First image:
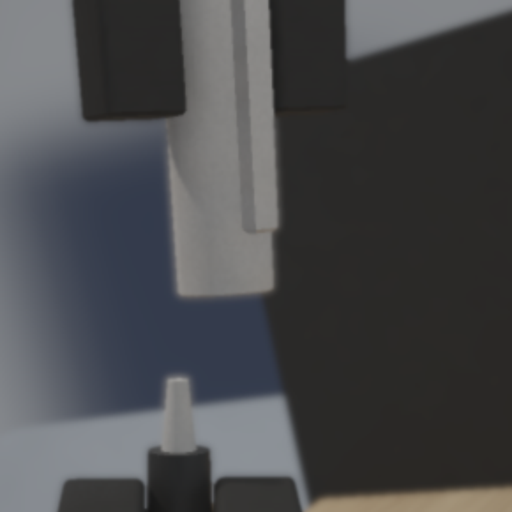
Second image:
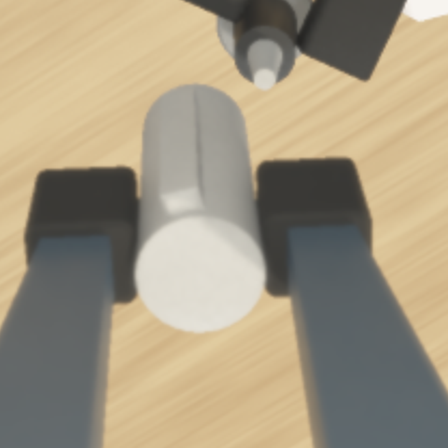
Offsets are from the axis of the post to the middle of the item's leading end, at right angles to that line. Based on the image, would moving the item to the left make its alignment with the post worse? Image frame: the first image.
No

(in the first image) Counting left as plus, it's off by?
-6.3 mm

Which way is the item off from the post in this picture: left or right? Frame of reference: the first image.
right

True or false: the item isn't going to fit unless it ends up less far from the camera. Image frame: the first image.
True

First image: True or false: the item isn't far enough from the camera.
False

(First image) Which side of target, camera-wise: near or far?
Far.

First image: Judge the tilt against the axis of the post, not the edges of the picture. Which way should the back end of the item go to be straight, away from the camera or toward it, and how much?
Away from the camera, 2 degrees.

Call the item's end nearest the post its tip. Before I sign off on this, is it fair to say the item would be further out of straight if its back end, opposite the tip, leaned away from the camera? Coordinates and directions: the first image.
No

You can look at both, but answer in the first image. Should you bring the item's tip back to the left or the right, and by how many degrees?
The left, 3°

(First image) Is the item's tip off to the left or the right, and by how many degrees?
The right, 3°

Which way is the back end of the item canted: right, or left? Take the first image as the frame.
It's canted left.
